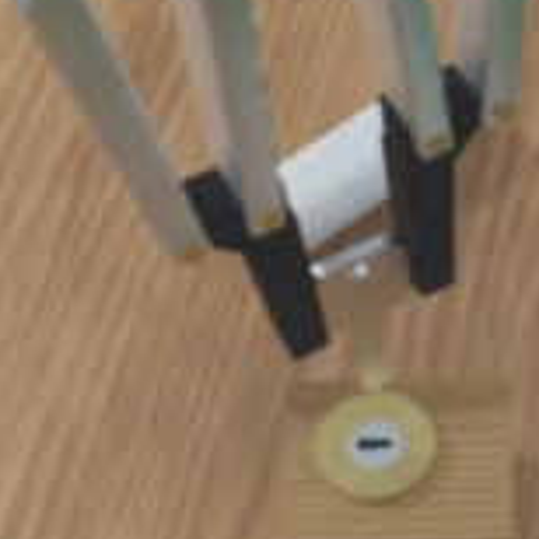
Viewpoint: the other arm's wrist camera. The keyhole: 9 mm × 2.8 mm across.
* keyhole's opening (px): (375, 444)
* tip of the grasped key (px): (378, 384)
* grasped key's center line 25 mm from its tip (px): (367, 327)
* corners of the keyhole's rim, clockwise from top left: (357, 440), (392, 439), (392, 448), (357, 449)
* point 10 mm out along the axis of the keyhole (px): (370, 425)
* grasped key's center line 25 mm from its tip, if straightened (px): (366, 327)
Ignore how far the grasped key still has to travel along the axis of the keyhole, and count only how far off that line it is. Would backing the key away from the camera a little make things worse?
Yes
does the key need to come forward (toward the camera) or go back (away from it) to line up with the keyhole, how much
forward, 6.1 mm
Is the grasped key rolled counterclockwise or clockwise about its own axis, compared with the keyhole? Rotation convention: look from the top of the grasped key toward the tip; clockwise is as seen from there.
counterclockwise
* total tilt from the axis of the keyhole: 1°
